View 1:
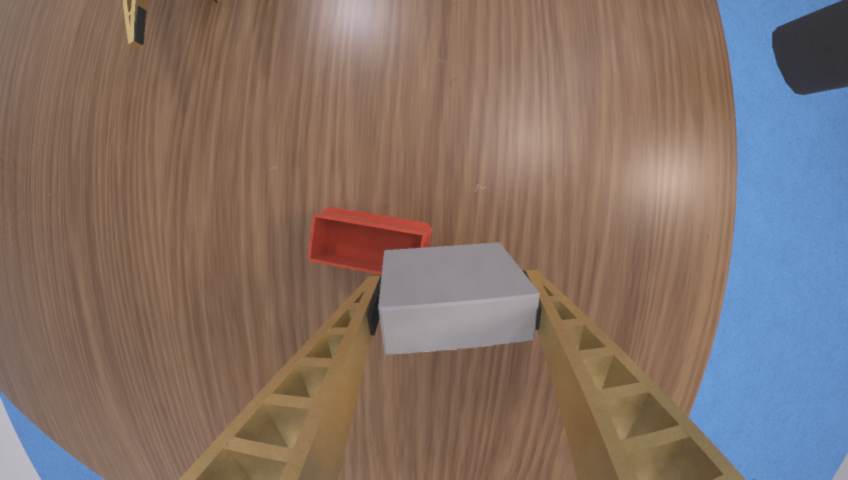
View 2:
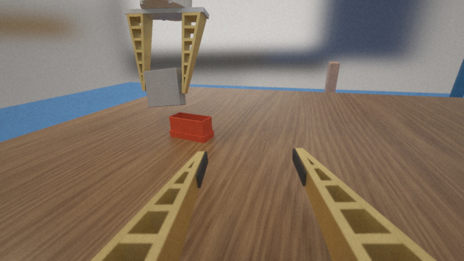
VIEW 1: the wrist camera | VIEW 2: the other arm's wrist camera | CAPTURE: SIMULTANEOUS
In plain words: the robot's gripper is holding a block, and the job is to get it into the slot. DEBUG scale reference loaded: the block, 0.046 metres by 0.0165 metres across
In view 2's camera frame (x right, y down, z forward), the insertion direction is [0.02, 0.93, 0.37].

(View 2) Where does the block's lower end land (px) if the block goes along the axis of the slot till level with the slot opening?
x=168, y=113

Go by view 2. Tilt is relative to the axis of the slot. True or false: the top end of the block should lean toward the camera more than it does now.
True

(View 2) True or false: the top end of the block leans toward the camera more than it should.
False

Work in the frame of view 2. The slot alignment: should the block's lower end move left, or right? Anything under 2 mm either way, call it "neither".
right

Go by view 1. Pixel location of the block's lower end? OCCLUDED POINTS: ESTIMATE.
x=443, y=264

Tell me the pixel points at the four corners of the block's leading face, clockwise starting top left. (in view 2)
x=149, y=107, x=156, y=106, x=185, y=104, x=180, y=105

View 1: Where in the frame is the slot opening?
x=364, y=247

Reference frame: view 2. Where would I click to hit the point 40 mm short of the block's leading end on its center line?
x=163, y=74

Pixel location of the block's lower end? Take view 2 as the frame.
x=167, y=106

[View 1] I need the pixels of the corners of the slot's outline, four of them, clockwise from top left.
x=315, y=216, x=422, y=235, x=415, y=278, x=310, y=258

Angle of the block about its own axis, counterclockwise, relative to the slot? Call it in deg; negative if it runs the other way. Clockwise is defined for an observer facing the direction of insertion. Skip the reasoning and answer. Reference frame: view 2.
12.5

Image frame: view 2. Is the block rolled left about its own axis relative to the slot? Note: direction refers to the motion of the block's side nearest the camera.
no

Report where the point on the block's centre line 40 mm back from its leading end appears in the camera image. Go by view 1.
x=458, y=316

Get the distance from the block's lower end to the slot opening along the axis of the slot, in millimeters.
10.5 mm

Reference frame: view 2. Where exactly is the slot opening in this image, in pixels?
x=190, y=116

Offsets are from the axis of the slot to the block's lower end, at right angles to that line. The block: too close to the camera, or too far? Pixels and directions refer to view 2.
Too far

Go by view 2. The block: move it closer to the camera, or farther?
Closer

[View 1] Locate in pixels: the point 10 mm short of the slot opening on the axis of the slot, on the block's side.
x=358, y=251

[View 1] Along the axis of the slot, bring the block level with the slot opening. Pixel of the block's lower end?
x=442, y=259
